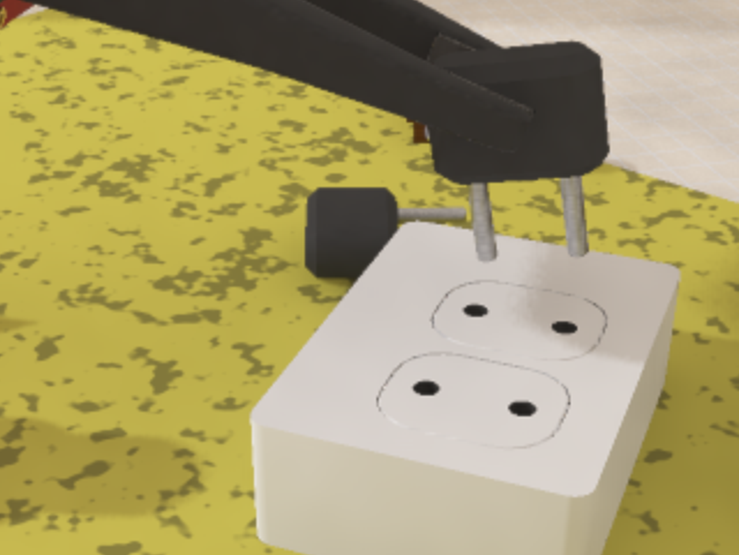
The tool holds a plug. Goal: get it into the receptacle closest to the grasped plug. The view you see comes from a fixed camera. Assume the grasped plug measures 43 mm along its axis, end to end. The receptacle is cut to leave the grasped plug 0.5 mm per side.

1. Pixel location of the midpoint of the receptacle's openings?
[519, 318]
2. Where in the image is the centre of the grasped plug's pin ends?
[532, 256]
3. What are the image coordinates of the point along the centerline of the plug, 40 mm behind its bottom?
[509, 70]
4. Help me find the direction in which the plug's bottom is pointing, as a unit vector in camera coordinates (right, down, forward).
[0.18, 0.85, 0.50]
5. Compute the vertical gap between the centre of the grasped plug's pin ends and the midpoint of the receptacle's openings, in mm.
10.3 mm
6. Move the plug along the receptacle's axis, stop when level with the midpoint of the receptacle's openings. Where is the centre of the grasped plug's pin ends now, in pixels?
[529, 299]
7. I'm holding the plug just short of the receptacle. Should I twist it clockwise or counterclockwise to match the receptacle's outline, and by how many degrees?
Clockwise, 7 degrees.
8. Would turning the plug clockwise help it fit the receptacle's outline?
Yes.
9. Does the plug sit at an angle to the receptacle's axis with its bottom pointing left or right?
Right
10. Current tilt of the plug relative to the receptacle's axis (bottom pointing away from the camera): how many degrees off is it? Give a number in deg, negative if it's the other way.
-1
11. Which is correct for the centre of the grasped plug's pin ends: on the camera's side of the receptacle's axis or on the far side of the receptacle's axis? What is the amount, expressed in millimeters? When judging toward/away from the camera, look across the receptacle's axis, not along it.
Far side, 8.4 mm
